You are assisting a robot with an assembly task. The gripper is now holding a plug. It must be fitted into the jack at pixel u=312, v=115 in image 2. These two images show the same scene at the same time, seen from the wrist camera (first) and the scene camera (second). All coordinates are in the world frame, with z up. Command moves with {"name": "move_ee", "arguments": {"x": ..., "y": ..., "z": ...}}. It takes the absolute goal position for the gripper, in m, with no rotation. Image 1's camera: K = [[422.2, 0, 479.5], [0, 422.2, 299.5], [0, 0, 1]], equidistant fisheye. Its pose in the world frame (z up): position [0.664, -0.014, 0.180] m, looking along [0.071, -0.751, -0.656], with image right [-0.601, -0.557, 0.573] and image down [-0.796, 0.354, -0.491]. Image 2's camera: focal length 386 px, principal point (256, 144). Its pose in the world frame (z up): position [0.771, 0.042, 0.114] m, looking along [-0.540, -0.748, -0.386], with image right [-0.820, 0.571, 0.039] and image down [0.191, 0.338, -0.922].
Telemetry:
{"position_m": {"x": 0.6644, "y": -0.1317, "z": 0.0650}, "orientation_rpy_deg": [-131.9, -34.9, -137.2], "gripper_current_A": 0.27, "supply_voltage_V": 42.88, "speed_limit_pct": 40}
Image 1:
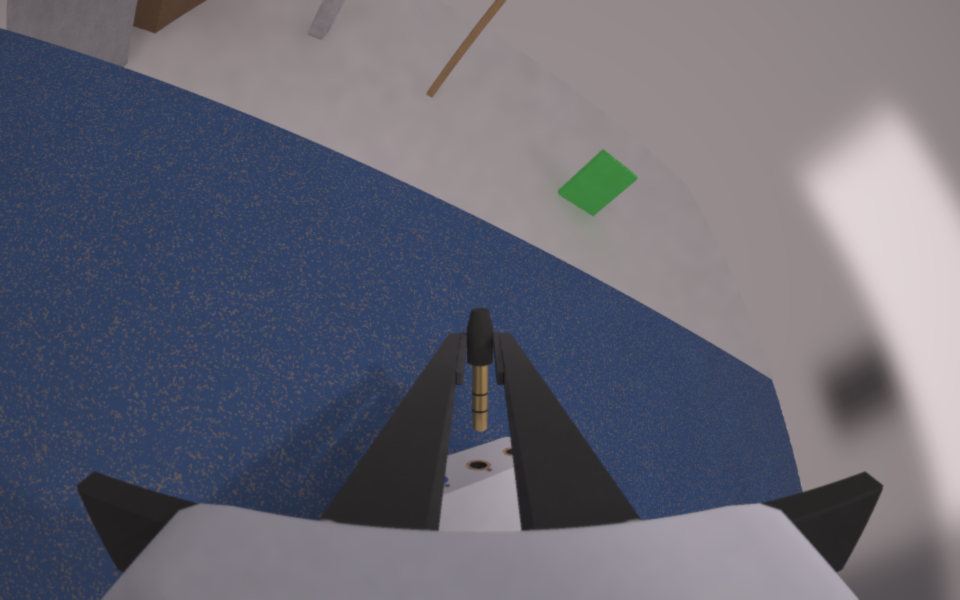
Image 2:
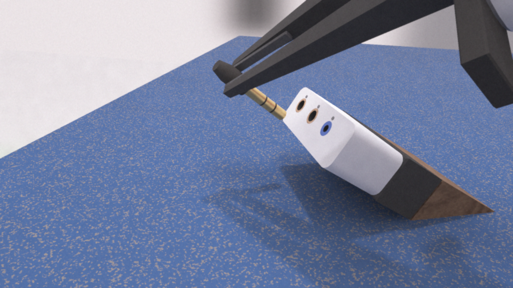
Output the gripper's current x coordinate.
0.6644
